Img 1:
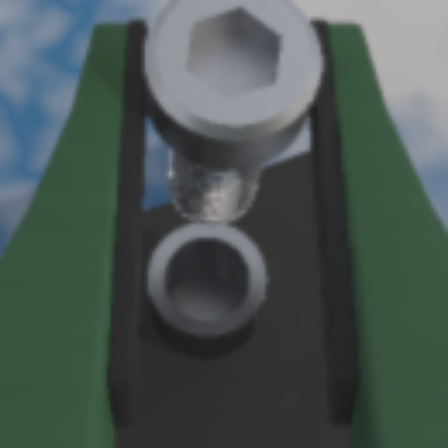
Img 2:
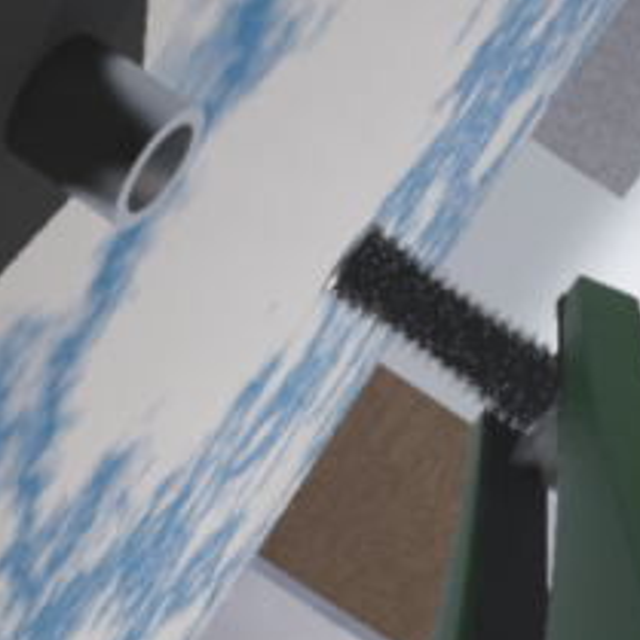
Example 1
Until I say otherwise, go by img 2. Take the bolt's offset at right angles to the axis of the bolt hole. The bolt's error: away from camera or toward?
Away from the camera.
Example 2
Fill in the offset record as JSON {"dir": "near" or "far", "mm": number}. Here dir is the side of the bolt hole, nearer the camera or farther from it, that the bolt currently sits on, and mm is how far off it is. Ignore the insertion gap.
{"dir": "far", "mm": 3.3}
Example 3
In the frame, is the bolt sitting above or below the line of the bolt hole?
Above
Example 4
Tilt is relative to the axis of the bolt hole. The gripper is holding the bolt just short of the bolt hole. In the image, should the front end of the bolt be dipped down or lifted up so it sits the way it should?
down
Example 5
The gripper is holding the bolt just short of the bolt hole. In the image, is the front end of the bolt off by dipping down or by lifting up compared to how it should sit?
up
